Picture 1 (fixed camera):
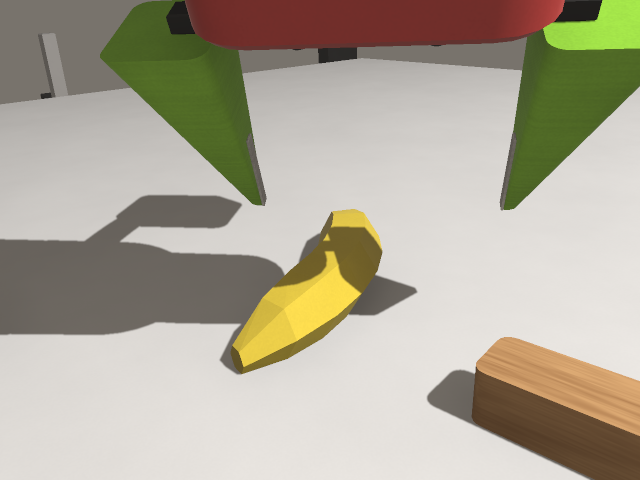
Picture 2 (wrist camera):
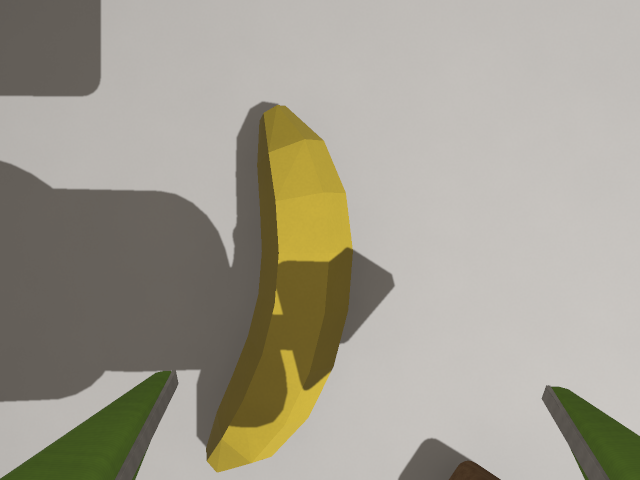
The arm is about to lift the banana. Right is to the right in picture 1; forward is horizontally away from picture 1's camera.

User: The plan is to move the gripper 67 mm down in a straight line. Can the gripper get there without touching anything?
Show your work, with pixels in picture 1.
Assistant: Path of the gripper's tip: (379, 204) to (378, 355)
Height above the table: 46 mm to -21 mm
After 46 mm, a finger hits the table at (492, 320).
Answer: No.
